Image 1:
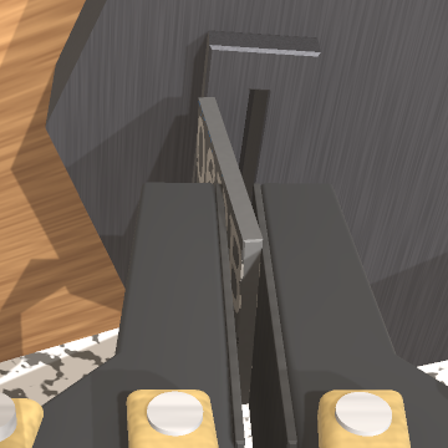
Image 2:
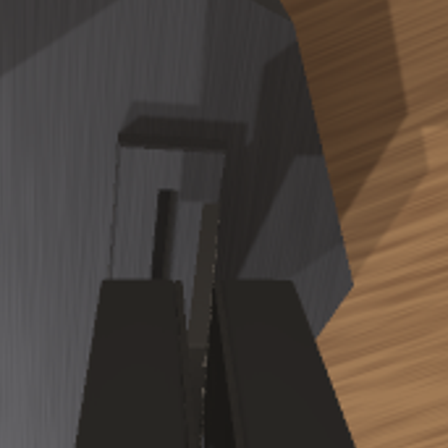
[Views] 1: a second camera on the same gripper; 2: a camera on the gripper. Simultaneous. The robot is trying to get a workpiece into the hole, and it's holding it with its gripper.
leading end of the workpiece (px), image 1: (203, 176)
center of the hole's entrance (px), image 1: (247, 168)
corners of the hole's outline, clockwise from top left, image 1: (249, 90), (268, 91), (245, 236), (228, 235)
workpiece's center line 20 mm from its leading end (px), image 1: (228, 264)
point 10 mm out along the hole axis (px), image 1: (251, 213)
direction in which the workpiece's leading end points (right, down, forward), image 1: [-0.13, -0.63, 0.77]
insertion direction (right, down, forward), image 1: [0.00, -0.69, 0.72]
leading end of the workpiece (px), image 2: (206, 282)
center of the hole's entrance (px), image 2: (161, 274)
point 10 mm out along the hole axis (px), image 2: (164, 310)
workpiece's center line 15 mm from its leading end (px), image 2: (200, 346)
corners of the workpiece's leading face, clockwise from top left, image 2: (203, 201), (219, 202), (209, 354), (194, 353)
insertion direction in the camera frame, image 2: [-0.02, -0.57, 0.82]
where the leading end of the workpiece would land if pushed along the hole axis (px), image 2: (205, 275)
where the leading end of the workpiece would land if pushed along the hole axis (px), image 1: (203, 167)

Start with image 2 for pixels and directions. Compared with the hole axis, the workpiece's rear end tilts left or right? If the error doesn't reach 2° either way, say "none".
left

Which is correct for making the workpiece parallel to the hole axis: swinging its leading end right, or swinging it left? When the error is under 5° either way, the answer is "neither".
left

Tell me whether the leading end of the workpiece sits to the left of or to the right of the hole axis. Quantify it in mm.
6 mm right

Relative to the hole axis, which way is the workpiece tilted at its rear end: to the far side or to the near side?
far side

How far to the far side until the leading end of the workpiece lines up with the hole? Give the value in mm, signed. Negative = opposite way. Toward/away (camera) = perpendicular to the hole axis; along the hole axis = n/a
-1

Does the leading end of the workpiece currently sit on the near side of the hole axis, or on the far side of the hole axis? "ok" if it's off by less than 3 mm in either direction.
ok
